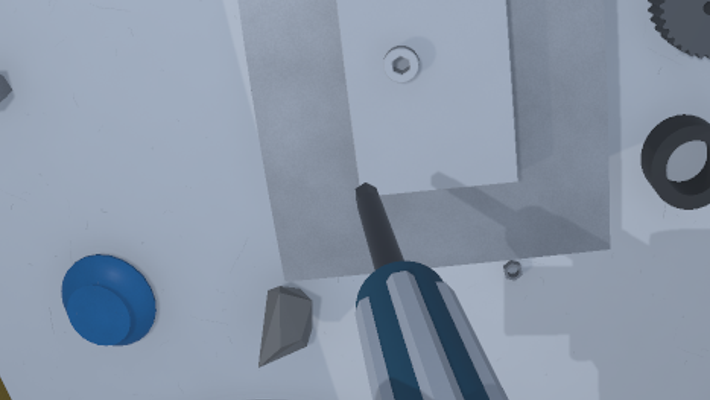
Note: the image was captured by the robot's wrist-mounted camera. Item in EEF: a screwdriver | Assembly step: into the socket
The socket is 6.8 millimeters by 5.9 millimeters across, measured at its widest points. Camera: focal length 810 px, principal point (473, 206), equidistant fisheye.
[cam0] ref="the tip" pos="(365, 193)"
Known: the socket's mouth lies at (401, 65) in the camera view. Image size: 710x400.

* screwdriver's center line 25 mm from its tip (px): (375, 223)
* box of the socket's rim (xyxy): [392, 57, 409, 74]
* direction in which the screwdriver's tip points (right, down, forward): [-0.22, -0.30, 0.93]
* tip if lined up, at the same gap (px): (395, 137)
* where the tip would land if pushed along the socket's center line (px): (379, 106)

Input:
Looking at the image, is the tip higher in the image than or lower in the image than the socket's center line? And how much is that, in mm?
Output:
15.1 mm lower

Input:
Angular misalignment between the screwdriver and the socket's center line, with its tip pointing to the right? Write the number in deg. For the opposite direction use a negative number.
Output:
-9

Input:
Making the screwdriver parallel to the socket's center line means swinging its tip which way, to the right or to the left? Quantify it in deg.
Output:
9 deg right

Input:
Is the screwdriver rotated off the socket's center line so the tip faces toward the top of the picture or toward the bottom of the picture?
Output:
down

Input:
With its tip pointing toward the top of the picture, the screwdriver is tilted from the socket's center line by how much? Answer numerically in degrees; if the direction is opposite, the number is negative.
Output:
-4
